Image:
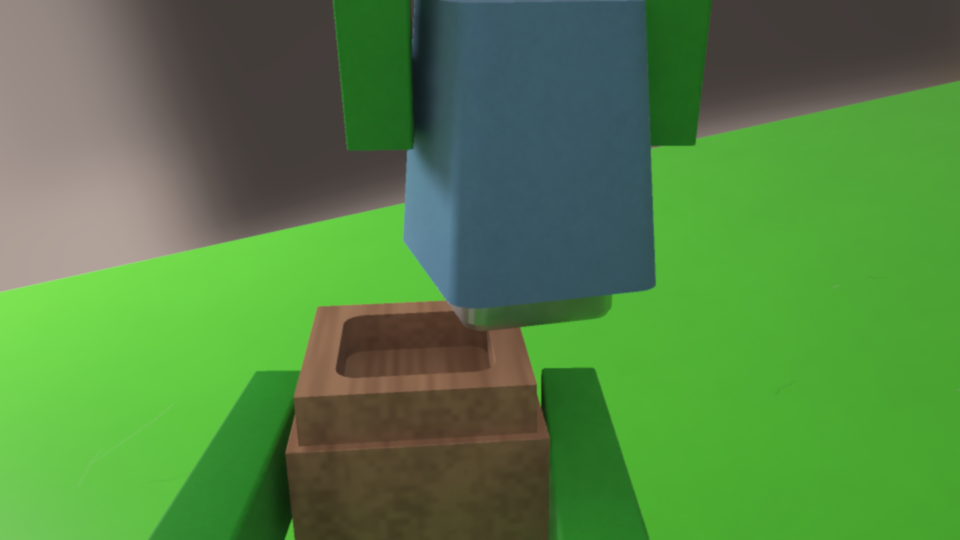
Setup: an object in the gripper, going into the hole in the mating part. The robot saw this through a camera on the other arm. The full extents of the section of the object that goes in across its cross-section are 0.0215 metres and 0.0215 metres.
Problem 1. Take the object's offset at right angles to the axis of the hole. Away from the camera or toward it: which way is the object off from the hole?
away
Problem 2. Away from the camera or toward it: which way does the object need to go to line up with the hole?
toward
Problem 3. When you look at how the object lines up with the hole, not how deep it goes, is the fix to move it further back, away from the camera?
No
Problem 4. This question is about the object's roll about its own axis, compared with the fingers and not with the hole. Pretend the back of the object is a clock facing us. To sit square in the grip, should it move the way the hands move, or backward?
It should move the way the hands move, 13°.
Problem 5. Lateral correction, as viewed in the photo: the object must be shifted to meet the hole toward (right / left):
Left
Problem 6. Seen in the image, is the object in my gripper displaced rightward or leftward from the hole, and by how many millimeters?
Rightward, 15 mm
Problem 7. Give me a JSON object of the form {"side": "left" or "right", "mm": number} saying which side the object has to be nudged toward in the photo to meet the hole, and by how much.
{"side": "left", "mm": 15}
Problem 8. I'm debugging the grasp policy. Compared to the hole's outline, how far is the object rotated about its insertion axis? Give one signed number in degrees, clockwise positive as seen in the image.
-12°
